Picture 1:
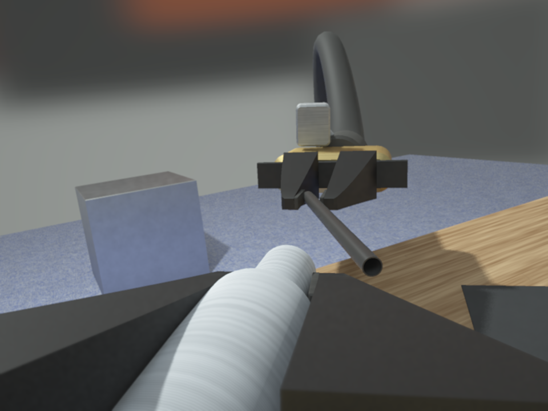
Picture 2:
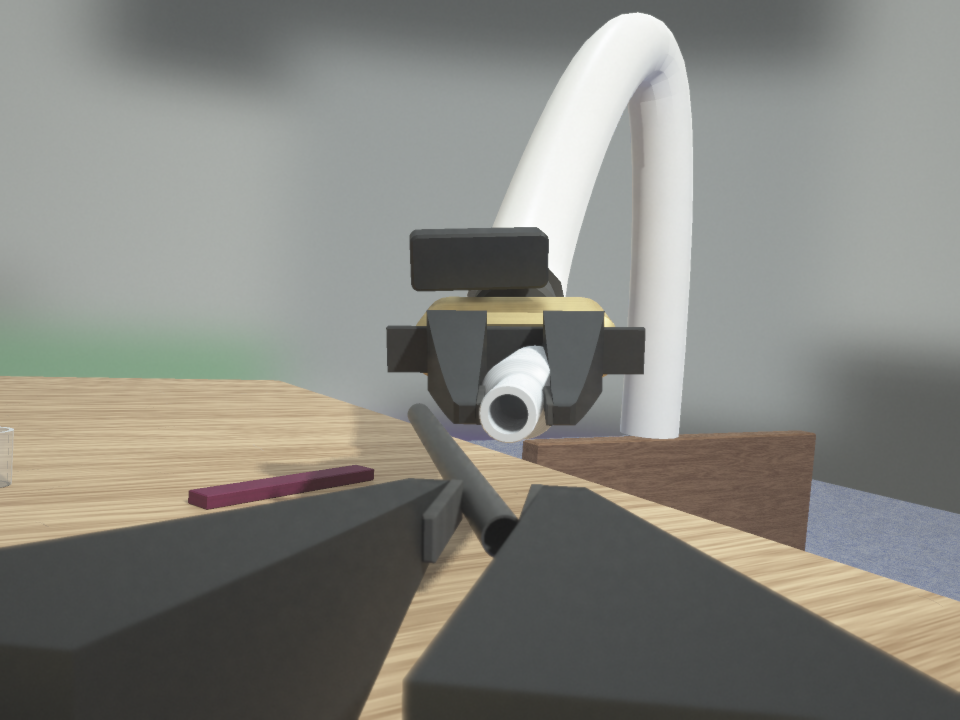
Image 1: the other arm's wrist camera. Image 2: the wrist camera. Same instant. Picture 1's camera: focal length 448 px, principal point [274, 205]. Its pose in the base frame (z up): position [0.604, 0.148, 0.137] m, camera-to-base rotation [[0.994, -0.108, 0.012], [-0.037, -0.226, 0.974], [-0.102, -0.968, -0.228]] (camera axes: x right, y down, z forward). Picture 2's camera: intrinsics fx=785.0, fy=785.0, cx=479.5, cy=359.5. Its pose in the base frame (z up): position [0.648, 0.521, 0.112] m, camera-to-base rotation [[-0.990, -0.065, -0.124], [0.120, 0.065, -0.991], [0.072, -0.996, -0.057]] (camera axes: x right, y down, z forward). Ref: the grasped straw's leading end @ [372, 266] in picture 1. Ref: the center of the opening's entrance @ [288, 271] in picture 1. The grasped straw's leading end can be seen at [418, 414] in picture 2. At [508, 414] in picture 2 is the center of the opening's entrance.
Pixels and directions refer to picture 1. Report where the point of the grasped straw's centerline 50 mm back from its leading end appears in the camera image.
[336, 227]

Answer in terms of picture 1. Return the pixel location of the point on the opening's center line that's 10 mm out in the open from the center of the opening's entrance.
[294, 261]

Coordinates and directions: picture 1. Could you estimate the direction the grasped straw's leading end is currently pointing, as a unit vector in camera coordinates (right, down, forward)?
[0.10, 0.20, -0.97]

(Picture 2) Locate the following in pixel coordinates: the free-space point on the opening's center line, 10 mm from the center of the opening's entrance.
[504, 419]

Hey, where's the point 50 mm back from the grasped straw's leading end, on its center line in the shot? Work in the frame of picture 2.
[440, 446]

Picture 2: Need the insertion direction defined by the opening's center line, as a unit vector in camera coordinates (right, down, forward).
[0.15, -0.08, 0.99]

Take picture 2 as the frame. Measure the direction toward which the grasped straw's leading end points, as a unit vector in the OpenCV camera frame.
[-0.18, -0.08, 0.98]

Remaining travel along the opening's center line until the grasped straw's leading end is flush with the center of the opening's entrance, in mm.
7.5 mm

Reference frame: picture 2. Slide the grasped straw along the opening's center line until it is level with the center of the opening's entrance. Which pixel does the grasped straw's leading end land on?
[424, 411]

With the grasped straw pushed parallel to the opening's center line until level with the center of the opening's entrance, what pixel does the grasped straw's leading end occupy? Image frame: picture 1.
[371, 275]

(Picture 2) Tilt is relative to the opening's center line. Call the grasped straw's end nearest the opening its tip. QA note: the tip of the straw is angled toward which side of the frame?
Left

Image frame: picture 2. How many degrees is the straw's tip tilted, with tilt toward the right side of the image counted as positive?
-18.9°

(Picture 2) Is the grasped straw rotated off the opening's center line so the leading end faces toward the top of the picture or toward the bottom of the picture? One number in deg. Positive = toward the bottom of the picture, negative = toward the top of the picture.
-0.2

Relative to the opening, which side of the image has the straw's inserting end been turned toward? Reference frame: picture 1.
Right

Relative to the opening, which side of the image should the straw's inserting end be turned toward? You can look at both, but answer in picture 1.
Left
